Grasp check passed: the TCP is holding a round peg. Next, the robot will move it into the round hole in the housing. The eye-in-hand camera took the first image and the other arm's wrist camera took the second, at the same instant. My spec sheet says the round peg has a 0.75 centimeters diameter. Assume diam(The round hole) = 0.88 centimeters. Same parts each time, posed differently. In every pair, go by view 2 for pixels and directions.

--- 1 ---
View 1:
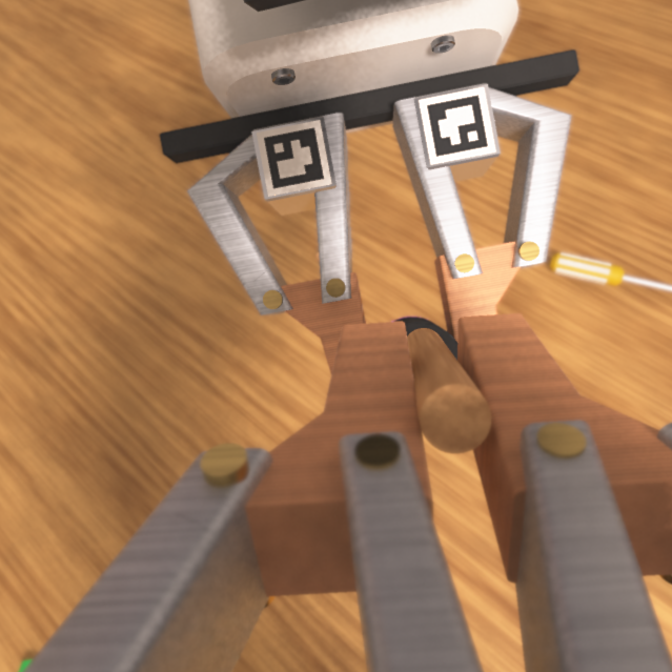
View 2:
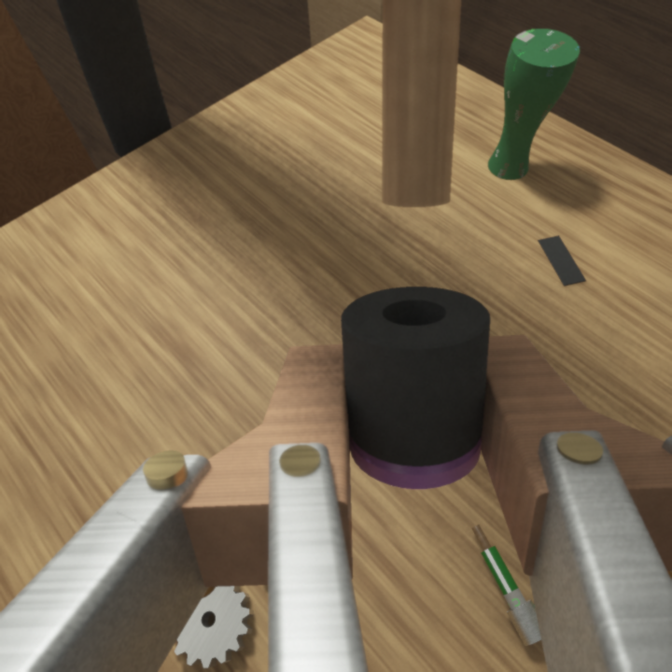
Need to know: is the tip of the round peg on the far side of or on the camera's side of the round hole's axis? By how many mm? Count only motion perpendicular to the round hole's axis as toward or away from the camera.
6.4 mm to the camera's side

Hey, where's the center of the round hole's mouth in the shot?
(414, 312)

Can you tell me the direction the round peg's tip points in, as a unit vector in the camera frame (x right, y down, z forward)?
[0.04, 0.91, 0.41]

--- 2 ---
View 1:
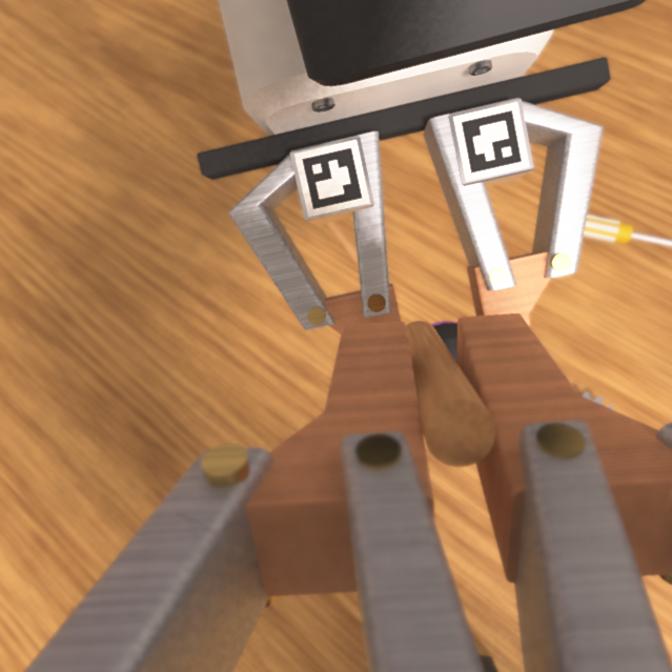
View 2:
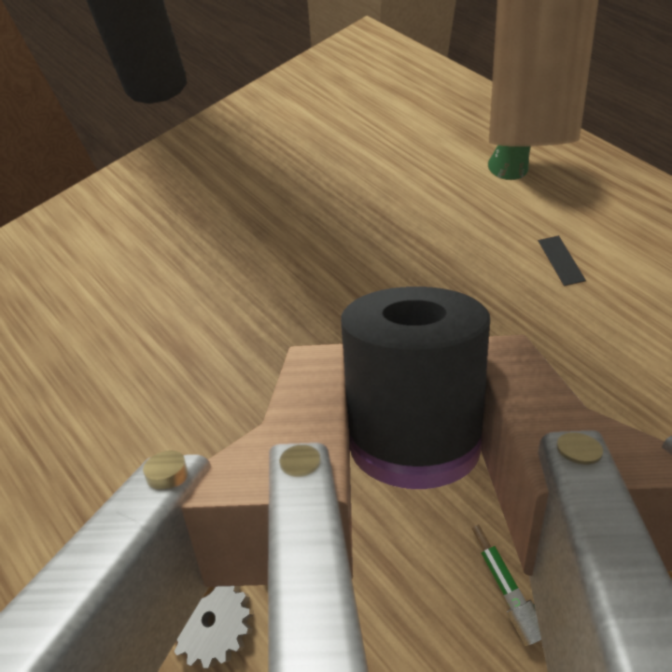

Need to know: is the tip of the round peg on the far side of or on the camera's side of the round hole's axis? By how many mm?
14.1 mm to the camera's side

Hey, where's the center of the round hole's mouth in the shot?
(414, 312)

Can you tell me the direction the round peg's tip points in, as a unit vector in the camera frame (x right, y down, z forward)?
[0.07, 0.89, 0.44]

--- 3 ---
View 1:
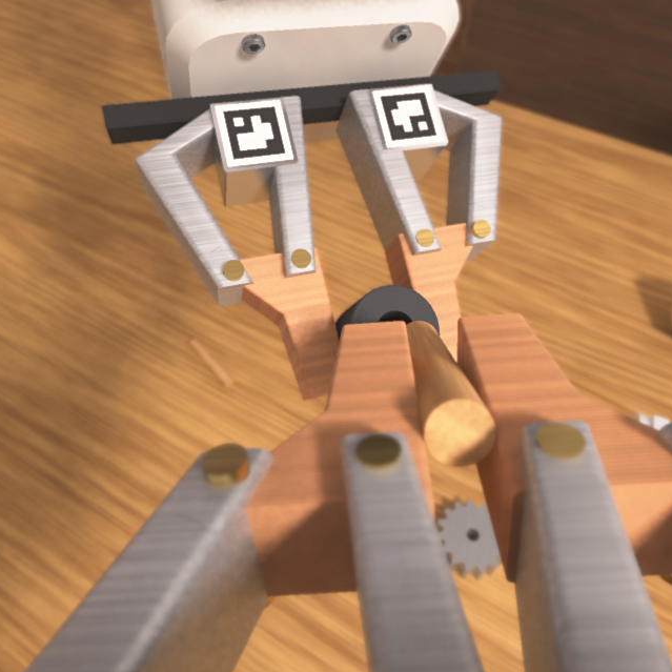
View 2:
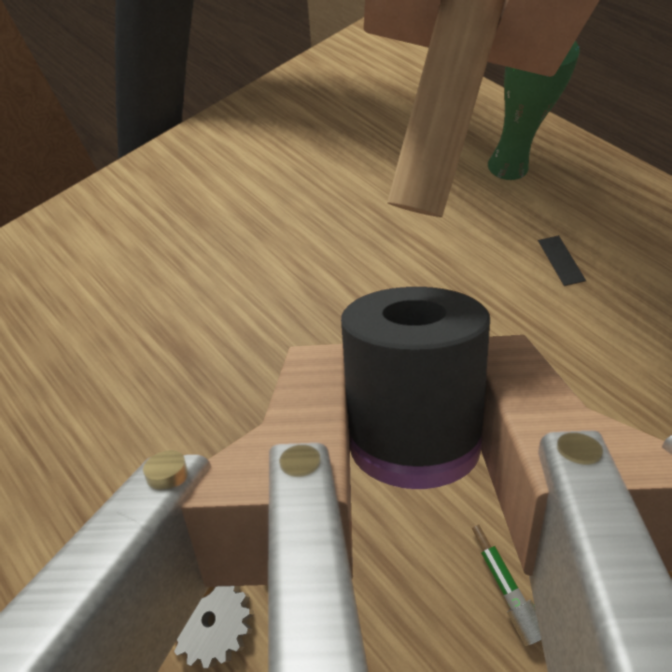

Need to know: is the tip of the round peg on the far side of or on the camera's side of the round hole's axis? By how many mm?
3.7 mm to the far side

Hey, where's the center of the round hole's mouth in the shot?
(414, 312)

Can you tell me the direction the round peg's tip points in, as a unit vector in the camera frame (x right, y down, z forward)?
[-0.25, 0.95, 0.19]
